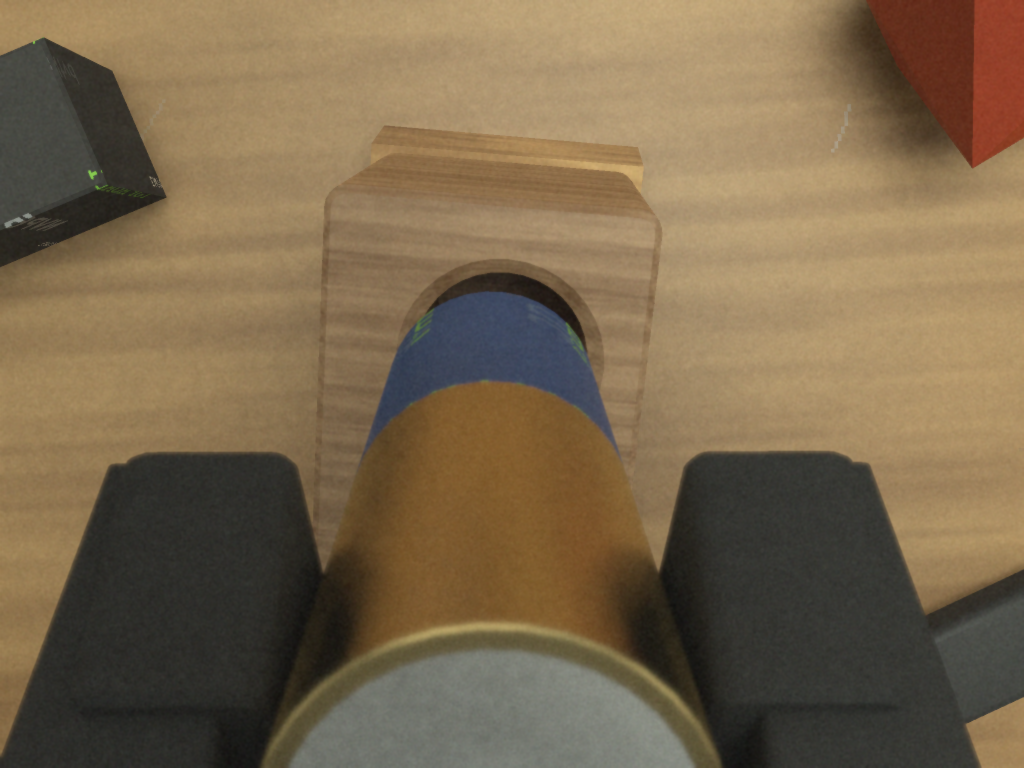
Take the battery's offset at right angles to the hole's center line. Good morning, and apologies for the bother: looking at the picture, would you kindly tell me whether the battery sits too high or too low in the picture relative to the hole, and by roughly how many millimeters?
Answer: Too high, by 3.5 mm

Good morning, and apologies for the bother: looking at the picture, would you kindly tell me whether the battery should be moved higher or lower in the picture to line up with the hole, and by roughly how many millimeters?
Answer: Lower, by 3.5 mm

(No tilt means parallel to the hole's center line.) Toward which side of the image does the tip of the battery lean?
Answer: Left

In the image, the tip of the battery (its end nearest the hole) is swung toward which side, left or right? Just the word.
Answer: left
